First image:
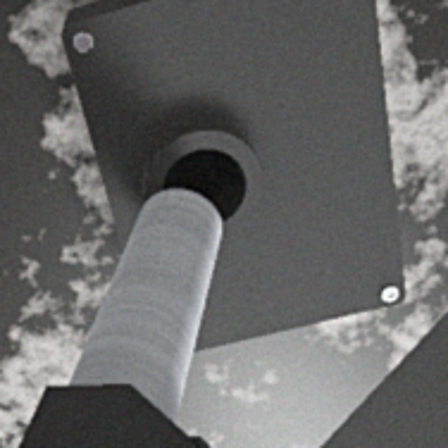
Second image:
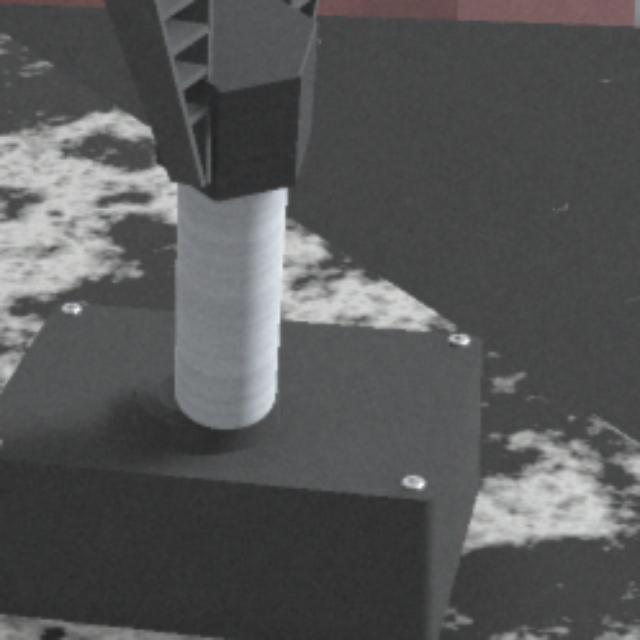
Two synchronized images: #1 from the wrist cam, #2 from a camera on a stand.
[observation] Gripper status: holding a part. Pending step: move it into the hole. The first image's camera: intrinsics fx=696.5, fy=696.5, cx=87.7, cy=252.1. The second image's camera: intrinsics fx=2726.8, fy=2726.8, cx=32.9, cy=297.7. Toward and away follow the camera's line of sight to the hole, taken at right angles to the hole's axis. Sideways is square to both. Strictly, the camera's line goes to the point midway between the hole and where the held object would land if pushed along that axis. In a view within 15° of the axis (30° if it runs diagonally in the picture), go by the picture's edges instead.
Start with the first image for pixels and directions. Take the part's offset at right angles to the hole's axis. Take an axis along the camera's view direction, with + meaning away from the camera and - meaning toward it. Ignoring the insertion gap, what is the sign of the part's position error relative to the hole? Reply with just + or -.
+
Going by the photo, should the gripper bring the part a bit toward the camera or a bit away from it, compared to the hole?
A bit toward the camera, 5 mm.
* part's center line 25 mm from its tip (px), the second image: (227, 324)
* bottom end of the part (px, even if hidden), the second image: (224, 397)
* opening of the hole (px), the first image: (204, 189)
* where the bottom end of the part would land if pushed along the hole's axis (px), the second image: (225, 410)
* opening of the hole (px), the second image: (206, 390)
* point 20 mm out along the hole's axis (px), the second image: (204, 316)
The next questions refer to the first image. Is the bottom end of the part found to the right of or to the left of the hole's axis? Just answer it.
left
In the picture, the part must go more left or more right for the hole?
More right
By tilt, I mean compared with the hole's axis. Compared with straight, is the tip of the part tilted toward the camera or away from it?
The tip is tilted 5° toward the camera.
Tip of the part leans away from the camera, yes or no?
No
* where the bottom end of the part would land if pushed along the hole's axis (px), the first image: (179, 216)
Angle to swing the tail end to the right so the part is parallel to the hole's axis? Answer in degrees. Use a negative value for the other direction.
+20
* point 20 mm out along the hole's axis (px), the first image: (215, 214)
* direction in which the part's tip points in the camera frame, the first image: [0.28, -0.58, 0.77]
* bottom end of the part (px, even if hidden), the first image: (181, 221)
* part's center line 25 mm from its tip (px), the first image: (164, 272)
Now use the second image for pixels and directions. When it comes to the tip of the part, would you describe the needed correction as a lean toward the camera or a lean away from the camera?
Toward
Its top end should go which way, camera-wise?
Away from the camera.
